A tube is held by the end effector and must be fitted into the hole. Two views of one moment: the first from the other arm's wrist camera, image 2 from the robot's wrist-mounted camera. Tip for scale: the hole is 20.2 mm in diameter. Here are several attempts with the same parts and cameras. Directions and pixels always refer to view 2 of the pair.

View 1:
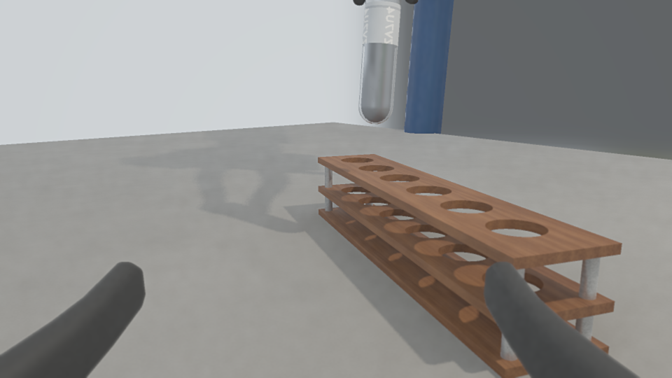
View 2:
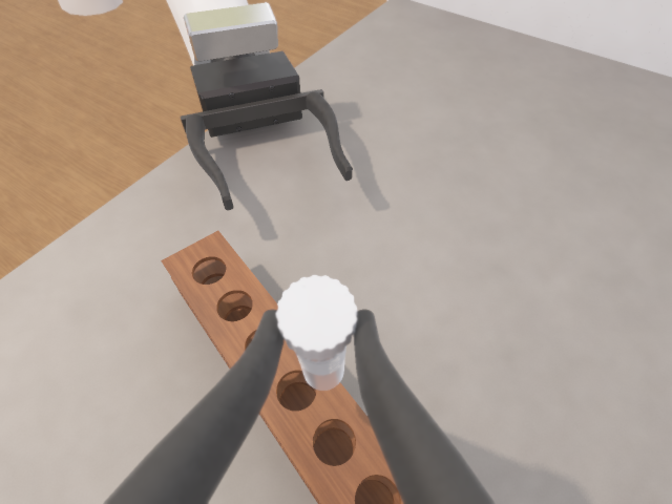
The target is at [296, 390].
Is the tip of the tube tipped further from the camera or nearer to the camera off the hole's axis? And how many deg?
7° further
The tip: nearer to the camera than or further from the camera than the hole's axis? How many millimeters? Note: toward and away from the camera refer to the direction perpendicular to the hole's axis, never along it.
2.2 mm nearer
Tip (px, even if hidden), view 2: [324, 373]
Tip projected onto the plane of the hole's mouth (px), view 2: [324, 391]
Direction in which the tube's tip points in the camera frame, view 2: [0.00, 0.49, 0.87]
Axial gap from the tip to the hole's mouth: 26.9 mm

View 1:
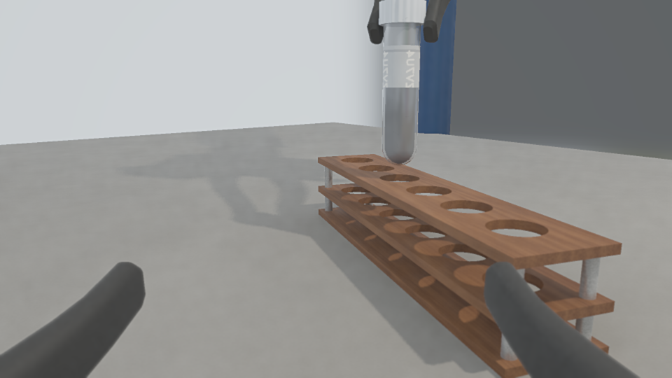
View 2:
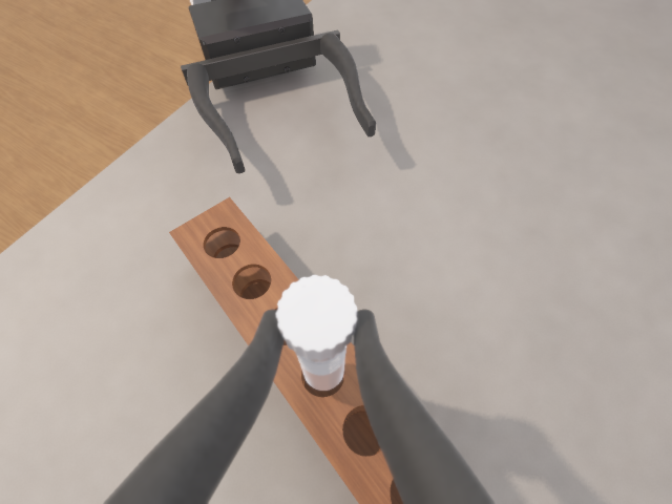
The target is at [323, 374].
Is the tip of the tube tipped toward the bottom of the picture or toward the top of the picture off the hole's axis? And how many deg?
0°
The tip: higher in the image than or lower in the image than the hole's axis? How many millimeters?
1.1 mm lower
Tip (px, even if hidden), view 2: [324, 373]
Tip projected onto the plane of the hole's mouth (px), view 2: [324, 376]
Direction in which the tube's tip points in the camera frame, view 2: [0.00, 0.49, 0.87]
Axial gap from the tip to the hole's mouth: 6.6 mm
